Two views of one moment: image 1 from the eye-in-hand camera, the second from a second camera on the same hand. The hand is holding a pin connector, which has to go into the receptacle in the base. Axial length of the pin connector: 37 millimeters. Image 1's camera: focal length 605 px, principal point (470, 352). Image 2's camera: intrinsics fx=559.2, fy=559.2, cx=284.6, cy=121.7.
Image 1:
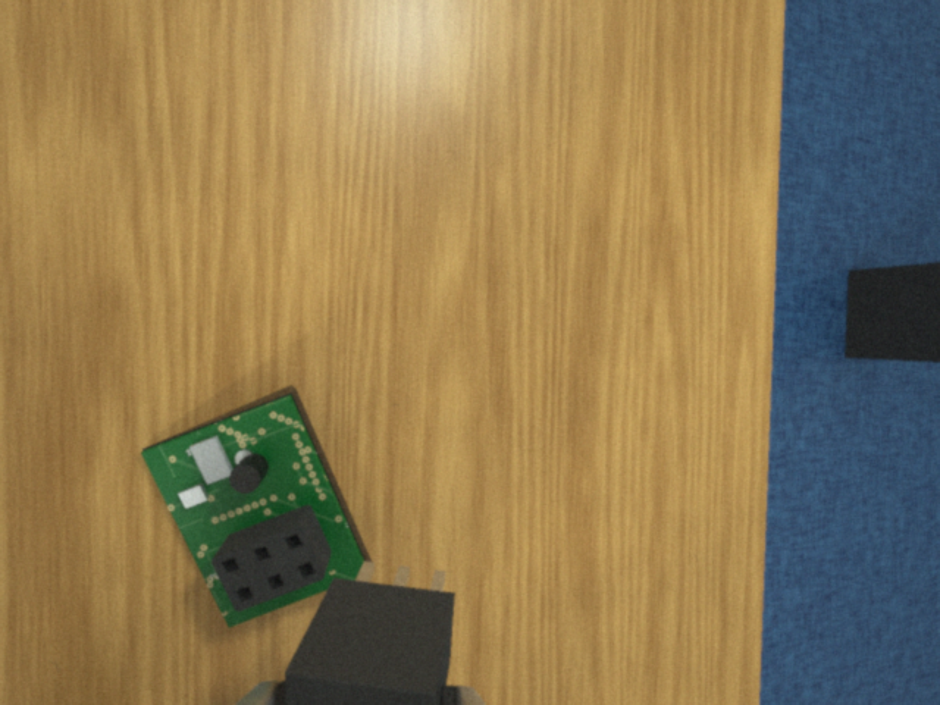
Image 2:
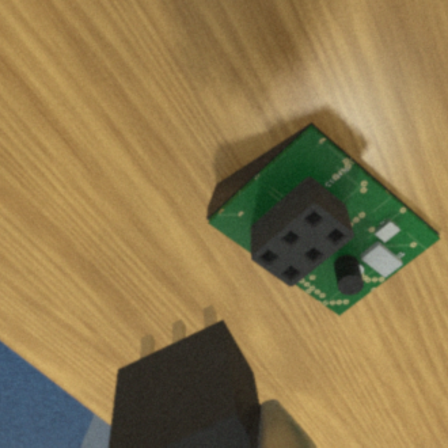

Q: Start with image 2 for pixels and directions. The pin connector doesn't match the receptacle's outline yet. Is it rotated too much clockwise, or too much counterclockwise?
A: It's rotated too much clockwise.
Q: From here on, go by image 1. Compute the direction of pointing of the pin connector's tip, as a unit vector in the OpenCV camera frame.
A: [0.10, -0.25, 0.96]
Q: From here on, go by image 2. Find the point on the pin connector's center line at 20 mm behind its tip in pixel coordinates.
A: (188, 401)
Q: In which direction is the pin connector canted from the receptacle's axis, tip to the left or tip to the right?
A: Left
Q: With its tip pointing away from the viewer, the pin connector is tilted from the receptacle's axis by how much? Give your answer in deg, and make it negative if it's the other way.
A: 9
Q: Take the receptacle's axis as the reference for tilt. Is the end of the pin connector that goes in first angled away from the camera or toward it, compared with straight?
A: away
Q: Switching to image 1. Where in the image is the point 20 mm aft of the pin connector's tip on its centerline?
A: (382, 651)
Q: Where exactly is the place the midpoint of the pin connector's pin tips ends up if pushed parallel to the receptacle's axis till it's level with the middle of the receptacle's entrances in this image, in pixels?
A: (405, 557)
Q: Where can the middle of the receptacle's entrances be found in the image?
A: (268, 569)
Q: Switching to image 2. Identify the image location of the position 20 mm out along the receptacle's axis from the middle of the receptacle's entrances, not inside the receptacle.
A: (310, 306)
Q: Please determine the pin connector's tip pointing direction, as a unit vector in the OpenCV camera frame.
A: [-0.19, -0.31, 0.93]
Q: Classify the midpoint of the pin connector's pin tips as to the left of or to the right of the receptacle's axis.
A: Left
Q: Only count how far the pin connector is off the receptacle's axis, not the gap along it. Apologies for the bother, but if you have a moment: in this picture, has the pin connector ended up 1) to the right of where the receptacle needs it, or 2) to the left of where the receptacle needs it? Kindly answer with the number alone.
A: 2
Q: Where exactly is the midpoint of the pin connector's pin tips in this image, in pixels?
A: (186, 336)
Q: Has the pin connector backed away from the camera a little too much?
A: Yes
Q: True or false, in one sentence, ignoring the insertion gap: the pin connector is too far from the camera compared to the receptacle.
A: True, it is too far from the camera.
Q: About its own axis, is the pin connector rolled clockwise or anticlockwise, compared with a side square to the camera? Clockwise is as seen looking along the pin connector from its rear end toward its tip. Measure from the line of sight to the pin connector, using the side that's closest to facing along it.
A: Anticlockwise
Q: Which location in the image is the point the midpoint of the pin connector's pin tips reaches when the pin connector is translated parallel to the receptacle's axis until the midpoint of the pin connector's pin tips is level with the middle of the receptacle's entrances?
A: (190, 297)
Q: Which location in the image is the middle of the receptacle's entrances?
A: (302, 246)
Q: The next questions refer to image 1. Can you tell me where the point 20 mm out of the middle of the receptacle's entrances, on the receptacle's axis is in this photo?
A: (244, 619)
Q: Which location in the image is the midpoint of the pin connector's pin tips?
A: (403, 586)
